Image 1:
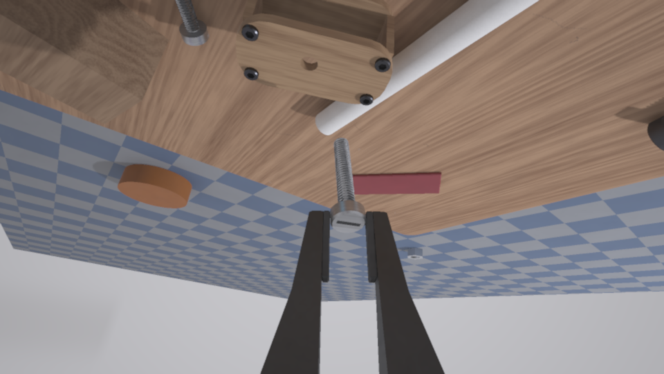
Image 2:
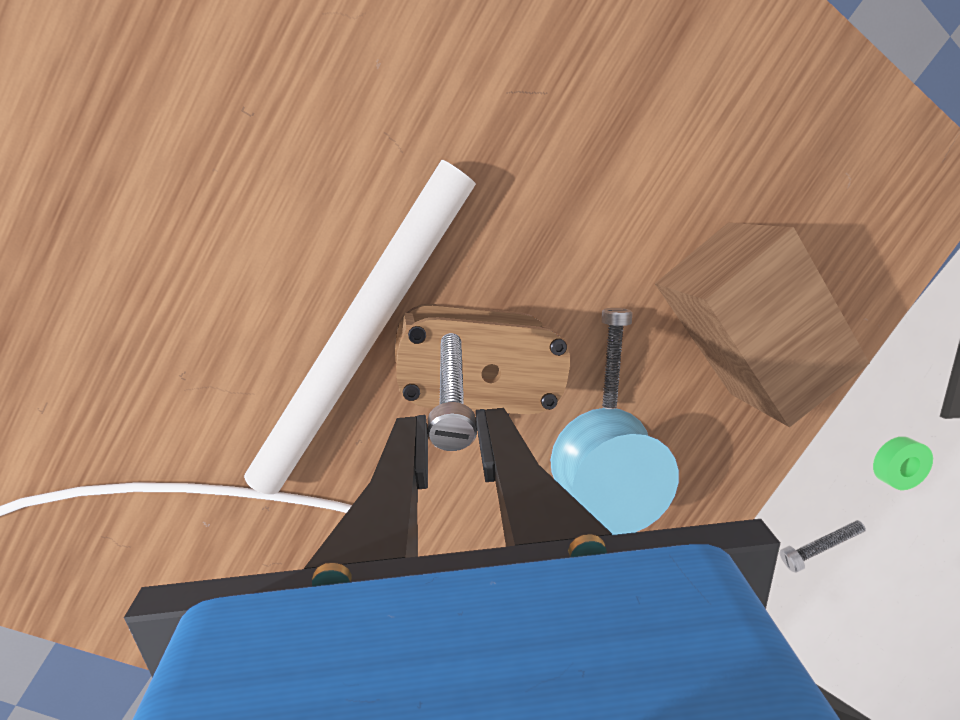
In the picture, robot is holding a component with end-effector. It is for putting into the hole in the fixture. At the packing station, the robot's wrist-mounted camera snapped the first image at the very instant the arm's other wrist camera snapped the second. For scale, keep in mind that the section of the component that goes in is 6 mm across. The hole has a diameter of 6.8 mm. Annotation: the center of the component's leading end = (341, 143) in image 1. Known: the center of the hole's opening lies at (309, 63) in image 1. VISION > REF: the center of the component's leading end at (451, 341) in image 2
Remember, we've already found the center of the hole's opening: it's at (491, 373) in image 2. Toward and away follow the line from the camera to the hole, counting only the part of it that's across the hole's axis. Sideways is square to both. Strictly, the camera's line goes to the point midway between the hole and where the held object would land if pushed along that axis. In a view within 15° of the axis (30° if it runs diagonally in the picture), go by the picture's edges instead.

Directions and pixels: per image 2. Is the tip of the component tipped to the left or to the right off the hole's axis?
Right
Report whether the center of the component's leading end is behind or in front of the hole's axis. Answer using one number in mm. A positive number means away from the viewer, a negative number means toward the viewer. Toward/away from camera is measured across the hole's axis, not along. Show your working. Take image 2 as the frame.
Image 2: tip at (451, 341), hole at (491, 373)
Image 1: tip at (341, 143), hole at (309, 63)
Let g be the gap along the axis, d the offset away from image 2's camera, and s the offset to the right in image 2
s ≈ -6.1 mm
In image 2 it looks -13.9 mm out along the axis: 0.35 g + 0.94 d + 0.04 s = -13.9
In image 1 it looks 26.2 mm out along the axis: 0.7 g - 0.59 d + 0.4 s = 26.2
Solving: g = 21.8 mm, d = -22.7 mm
=> -22.7
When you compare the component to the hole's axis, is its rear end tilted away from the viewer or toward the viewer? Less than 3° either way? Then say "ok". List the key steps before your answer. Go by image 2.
Tip at (451, 341)
30 mm back along its center line: (451, 408)
If it were straight, that would be at (465, 372)
The difference has a component of 26.8 px away from the viewer
At about 3.95 px/mm, that's 26.8 / 3.95 = 6.8 mm
Its rear end leans asin(6.8 / 30) = 13° that way, so its tip points toward the viewer
=> Away
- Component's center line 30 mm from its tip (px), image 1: (346, 200)
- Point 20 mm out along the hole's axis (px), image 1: (301, 105)
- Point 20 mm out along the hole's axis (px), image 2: (503, 393)
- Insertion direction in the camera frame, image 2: [-0.16, -0.28, 0.95]
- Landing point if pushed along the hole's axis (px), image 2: (443, 324)
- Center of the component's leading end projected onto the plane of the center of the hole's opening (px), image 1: (345, 100)
